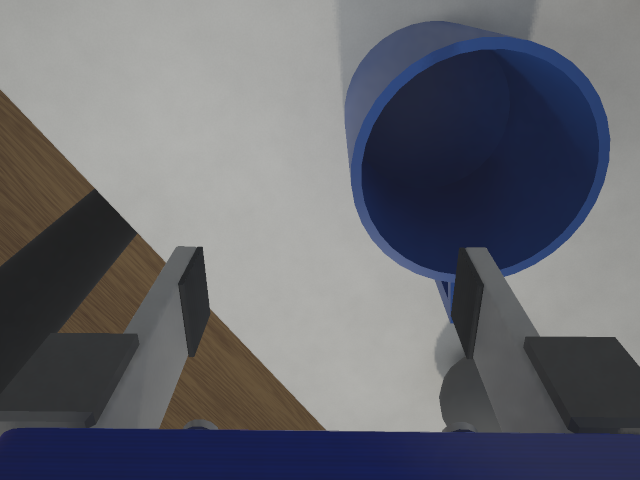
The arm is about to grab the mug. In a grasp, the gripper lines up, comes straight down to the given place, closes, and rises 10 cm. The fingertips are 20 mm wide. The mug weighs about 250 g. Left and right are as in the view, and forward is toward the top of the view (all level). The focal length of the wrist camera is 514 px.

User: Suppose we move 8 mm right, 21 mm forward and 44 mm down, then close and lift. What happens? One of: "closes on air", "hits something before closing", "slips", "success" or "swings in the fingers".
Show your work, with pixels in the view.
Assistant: Open fingertips: (256, 155) and (458, 156)
Their height above the table: 104 mm
Way in: clear.
Between the pads: nothing. They close 7 mm short of it.
Answer: closes on air

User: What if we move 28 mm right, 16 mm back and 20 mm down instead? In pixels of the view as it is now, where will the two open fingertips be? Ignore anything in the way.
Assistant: (317, 294) and (526, 295)

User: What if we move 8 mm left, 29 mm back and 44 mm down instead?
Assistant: (219, 288) and (397, 289)

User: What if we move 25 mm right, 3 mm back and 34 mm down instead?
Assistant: (307, 235) and (508, 236)

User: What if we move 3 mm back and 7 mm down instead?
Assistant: (213, 279) and (447, 280)
